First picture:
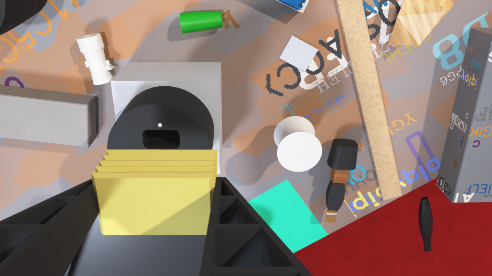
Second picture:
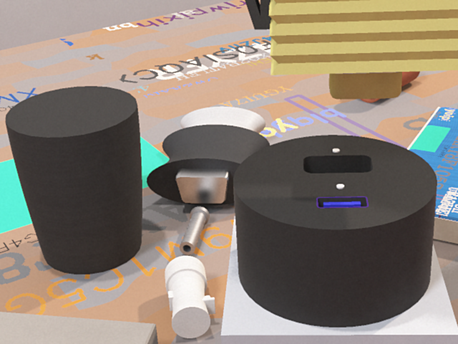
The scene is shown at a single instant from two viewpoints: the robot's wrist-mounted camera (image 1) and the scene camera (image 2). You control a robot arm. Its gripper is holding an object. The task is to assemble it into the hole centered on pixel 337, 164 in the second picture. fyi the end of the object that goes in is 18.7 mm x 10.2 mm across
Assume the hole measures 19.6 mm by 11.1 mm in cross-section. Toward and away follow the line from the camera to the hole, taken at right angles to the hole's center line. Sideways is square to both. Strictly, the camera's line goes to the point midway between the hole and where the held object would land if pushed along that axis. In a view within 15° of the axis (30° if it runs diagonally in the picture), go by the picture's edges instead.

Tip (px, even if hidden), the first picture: (167, 167)
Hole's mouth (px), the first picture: (161, 139)
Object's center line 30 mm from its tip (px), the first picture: (156, 202)
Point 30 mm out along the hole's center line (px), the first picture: (150, 166)
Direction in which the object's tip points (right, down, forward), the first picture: [-0.01, -0.42, 0.91]
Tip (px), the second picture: (364, 91)
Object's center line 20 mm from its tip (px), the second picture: (366, 18)
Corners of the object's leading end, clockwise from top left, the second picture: (330, 86), (395, 84), (400, 97), (332, 99)
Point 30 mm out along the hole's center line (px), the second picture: (338, 64)
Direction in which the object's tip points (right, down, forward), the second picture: [0.05, 0.89, 0.46]
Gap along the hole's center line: 23 mm
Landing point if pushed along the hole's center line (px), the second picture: (362, 169)
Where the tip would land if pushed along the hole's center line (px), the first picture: (174, 145)

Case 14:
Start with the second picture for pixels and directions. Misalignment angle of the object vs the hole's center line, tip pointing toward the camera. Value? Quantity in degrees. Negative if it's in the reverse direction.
0

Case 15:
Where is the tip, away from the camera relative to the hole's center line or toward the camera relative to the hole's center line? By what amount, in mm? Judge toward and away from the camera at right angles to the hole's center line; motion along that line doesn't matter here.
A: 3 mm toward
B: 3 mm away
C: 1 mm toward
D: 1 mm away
A
